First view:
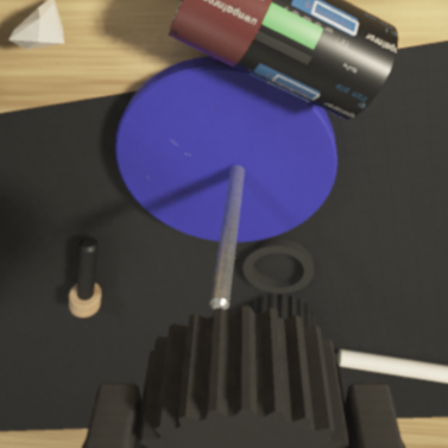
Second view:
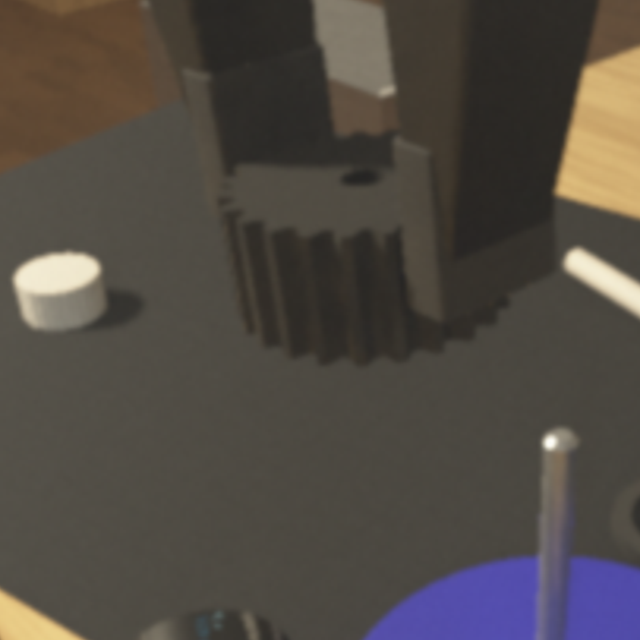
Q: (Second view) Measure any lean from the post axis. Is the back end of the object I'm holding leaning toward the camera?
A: No.
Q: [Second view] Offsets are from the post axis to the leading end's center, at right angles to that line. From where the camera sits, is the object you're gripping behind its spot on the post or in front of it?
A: In front
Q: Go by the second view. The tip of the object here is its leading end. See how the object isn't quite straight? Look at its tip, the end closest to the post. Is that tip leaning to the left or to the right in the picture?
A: Right
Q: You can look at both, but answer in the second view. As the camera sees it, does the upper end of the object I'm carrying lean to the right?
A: No
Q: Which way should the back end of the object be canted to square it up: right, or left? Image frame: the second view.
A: It should be canted right.
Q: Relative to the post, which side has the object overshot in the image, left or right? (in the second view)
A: Left
